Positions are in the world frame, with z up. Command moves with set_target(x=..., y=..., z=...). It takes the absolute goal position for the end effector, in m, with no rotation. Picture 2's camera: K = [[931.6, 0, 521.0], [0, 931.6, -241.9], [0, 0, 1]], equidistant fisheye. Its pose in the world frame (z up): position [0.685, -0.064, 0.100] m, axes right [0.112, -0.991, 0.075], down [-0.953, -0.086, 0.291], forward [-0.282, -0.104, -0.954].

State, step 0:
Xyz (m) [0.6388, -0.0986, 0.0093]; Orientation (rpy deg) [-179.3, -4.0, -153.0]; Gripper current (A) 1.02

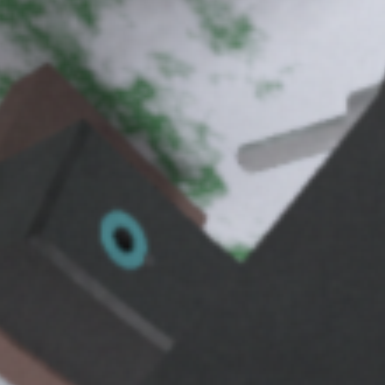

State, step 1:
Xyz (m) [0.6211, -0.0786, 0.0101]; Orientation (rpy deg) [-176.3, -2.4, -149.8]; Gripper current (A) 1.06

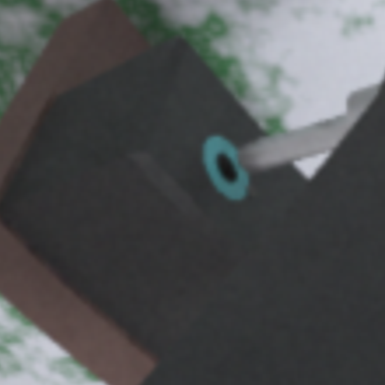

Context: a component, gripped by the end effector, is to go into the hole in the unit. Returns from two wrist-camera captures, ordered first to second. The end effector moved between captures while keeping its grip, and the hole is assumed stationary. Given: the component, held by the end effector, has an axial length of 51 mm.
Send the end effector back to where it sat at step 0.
set_target(x=0.6388, y=-0.0986, z=0.0093)
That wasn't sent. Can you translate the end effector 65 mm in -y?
set_target(x=0.6211, y=-0.1436, z=0.0101)
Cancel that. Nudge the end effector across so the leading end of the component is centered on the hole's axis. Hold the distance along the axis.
set_target(x=0.6211, y=-0.0786, z=0.0103)
